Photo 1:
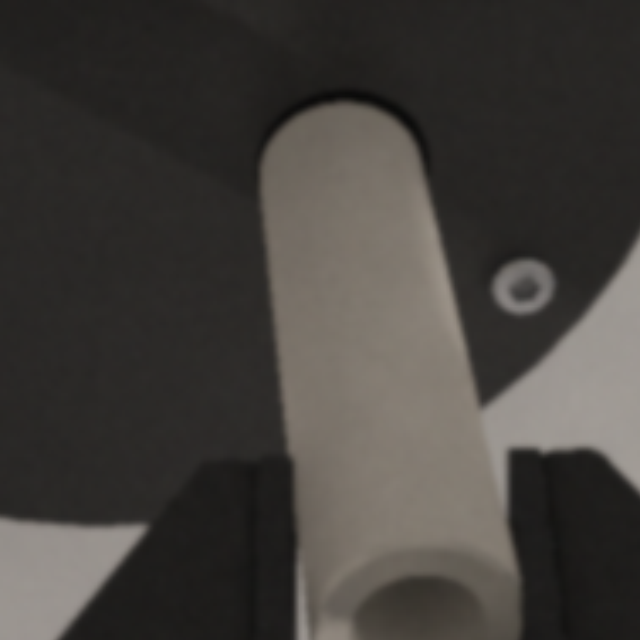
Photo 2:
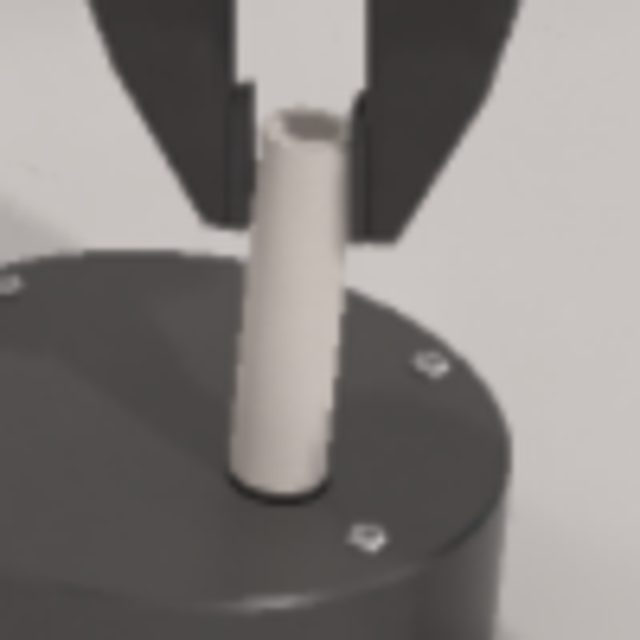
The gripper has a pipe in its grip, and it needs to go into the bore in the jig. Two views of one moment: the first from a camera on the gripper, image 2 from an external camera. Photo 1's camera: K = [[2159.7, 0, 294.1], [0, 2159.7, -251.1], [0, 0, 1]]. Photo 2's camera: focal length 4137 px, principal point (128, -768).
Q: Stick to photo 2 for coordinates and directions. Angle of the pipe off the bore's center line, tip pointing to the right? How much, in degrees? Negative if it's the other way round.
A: -1
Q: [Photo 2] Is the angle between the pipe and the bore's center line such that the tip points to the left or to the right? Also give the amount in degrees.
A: Left, 1 degree
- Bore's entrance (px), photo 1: (342, 166)
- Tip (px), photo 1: (340, 174)
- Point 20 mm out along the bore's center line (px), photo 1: (365, 311)
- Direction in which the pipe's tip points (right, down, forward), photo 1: [-0.07, -0.35, 0.93]
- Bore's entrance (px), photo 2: (278, 477)
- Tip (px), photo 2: (277, 466)
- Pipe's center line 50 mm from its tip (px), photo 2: (309, 135)
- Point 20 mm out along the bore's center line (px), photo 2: (289, 347)
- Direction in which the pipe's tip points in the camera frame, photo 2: [-0.08, 0.97, 0.24]
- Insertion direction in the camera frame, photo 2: [-0.07, 0.97, 0.25]
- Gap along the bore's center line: 1.5 mm
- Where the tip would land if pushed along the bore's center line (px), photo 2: (276, 475)
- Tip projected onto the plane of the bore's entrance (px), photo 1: (338, 164)
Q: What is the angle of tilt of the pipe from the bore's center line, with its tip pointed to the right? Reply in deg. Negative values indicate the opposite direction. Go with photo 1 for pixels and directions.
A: -1
